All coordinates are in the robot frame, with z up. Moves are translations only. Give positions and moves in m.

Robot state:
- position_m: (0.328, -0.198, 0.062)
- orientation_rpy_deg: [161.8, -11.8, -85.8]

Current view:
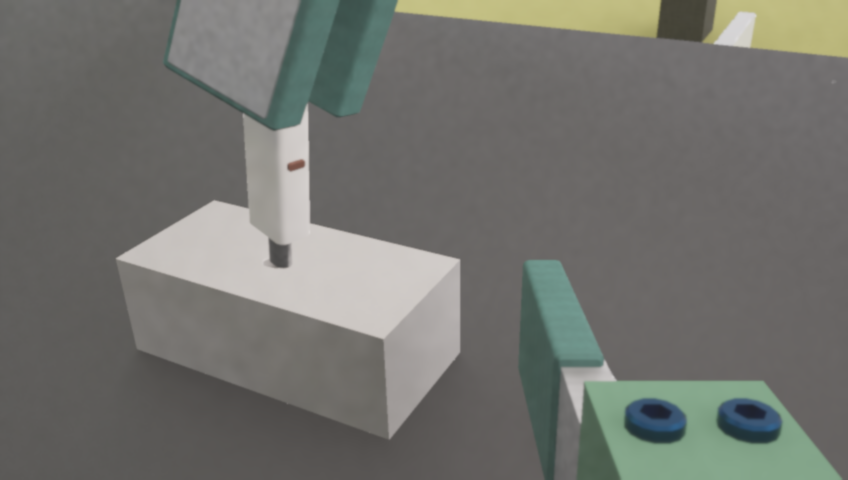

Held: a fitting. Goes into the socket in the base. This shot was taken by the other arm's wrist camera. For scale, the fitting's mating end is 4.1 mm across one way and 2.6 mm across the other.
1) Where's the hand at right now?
(0.328, -0.198, 0.062)
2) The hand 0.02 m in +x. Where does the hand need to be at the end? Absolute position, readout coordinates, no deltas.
(0.348, -0.198, 0.062)
